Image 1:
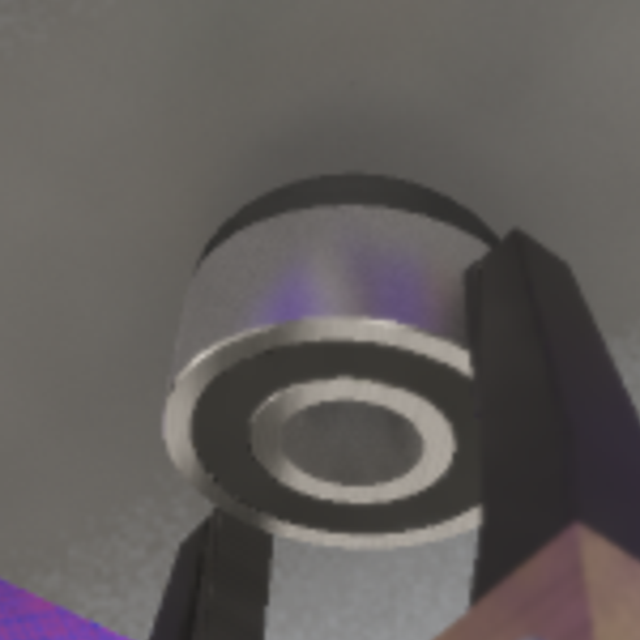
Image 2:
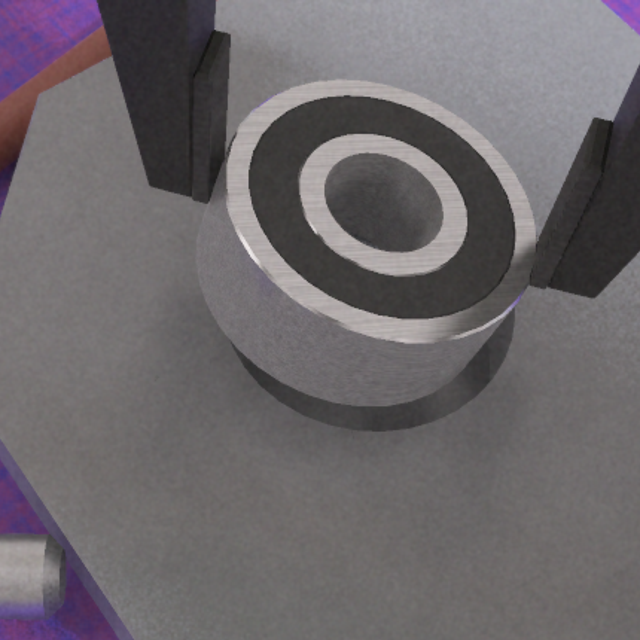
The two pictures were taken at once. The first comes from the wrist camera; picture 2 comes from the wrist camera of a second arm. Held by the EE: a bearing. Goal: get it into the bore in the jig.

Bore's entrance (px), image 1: (357, 319)
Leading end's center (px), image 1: (361, 330)
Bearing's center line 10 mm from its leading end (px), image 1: (354, 409)
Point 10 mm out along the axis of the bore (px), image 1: (352, 378)
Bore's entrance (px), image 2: (367, 299)
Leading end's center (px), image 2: (342, 274)
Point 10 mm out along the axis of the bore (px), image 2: (378, 256)
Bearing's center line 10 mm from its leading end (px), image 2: (371, 224)
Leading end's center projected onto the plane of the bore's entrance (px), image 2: (336, 305)
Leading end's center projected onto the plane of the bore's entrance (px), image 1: (364, 289)
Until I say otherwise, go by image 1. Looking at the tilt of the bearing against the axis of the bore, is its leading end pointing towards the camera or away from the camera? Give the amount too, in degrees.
Towards, 13°
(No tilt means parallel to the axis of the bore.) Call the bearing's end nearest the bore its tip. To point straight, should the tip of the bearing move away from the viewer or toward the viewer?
away
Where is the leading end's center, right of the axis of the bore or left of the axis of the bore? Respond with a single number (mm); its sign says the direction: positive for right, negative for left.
0.5
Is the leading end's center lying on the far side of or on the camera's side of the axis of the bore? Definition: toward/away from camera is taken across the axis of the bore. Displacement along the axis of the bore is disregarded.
Camera's side
